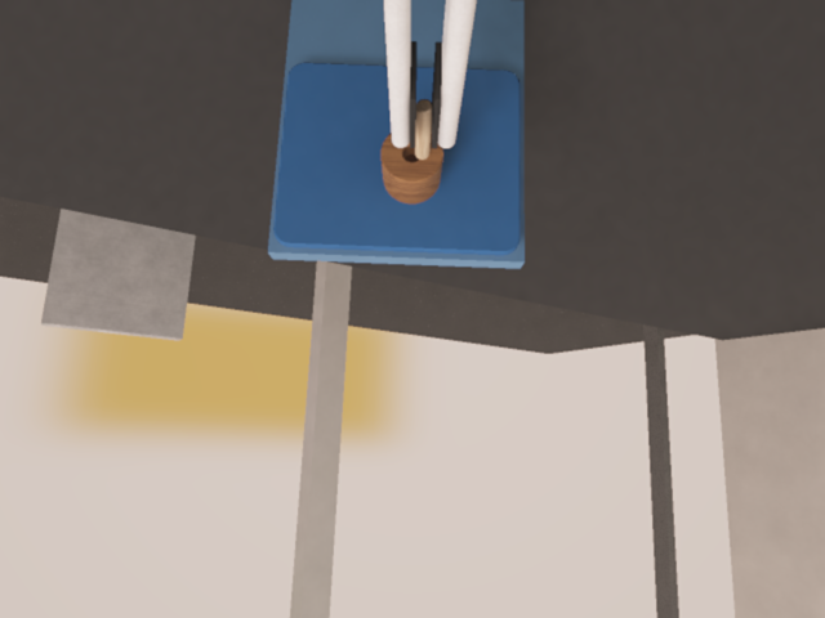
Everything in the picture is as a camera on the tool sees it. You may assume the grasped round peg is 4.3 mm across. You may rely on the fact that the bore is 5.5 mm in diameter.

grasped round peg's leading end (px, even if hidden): x=422, y=153
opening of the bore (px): x=412, y=153
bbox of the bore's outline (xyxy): [403, 144, 421, 161]
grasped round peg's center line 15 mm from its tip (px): x=423, y=128
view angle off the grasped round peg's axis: 26°
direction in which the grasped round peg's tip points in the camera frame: [0.00, 0.19, 0.98]
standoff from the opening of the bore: 3.7 mm
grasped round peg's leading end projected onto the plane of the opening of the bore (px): x=422, y=159
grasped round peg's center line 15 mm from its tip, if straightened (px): x=423, y=127
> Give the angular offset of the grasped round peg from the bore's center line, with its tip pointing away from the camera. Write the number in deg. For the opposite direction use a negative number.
+1
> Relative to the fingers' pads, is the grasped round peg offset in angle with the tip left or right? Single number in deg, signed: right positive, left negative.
0
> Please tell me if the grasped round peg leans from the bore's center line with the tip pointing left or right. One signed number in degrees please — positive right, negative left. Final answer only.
0
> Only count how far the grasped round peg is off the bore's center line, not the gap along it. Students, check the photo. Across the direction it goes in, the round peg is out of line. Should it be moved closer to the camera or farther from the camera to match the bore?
Farther
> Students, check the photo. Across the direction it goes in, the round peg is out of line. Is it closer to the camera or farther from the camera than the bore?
Closer
